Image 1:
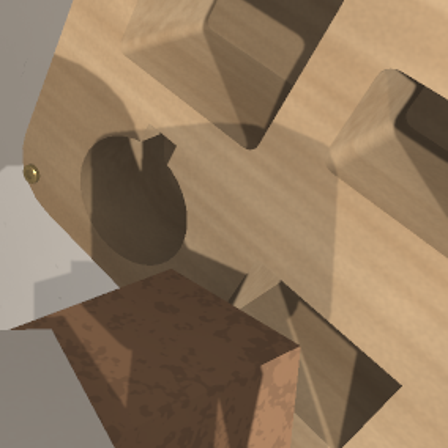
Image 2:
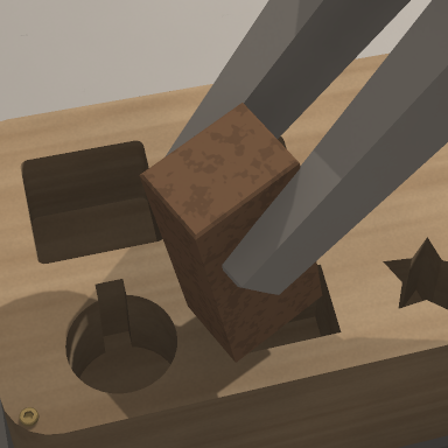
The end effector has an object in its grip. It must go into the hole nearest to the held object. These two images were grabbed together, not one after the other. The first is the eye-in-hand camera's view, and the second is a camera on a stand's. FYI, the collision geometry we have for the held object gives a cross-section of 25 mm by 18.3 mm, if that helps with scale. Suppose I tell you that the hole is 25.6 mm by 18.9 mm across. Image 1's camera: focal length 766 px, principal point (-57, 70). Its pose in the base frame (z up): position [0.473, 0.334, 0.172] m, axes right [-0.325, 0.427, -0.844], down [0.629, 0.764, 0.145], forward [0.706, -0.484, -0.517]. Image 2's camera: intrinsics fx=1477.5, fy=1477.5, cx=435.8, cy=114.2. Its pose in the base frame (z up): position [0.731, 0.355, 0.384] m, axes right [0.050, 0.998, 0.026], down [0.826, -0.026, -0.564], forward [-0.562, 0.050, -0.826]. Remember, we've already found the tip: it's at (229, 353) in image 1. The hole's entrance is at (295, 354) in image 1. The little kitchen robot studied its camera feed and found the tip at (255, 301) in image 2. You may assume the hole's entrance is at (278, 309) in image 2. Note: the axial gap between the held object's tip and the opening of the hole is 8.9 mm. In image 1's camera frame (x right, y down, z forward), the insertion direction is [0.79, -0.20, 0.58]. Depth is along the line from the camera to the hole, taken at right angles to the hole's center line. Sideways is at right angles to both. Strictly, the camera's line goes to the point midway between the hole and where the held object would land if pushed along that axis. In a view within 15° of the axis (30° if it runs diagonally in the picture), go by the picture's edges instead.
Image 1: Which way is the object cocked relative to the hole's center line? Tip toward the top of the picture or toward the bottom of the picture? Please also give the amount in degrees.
7° down
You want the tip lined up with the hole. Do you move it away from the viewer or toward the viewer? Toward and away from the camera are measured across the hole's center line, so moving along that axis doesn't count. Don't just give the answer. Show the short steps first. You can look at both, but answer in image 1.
Image 1: tip at (229, 353), hole at (295, 354)
Image 2: tip at (255, 301), hole at (278, 309)
Let g be the gap along the axis, d the offset away from image 1's camera, and s the offset downward in image 1
s ≈ -5.7 mm
In image 1 it looks 7.8 mm out along the axis: 0.67 g + 0.75 d + 0.02 s = 7.8
In image 2 it looks 1.4 mm out along the axis: 0.47 g - 0.87 d + 0.1 s = 1.4
Solving: g = 8.9 mm, d = 2.6 mm
So: Toward
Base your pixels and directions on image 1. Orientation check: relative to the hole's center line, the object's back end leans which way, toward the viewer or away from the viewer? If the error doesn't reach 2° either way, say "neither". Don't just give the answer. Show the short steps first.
If it were straight, the object would be seen about 45° from end-on
It's seen about 50° from end-on
Its back end leans 50 - 45 = 5° away from the viewer, so its tip points toward the viewer
So: Away
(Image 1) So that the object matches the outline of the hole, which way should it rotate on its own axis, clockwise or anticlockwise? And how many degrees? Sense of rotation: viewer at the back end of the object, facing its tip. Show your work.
Across its tip, its midline runs from (174, 316) to (294, 396)
Matched to the hole, that would run from (180, 294) to (285, 419)
So it's rolled about 24° anticlockwise
So: 24° clockwise
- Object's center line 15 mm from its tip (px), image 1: (158, 385)
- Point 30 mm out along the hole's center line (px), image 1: (180, 444)
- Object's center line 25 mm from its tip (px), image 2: (243, 255)
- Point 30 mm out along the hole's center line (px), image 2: (282, 244)
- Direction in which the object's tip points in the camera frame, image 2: [0.00, 0.51, 0.86]
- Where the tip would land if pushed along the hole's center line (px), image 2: (254, 320)
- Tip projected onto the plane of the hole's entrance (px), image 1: (260, 330)
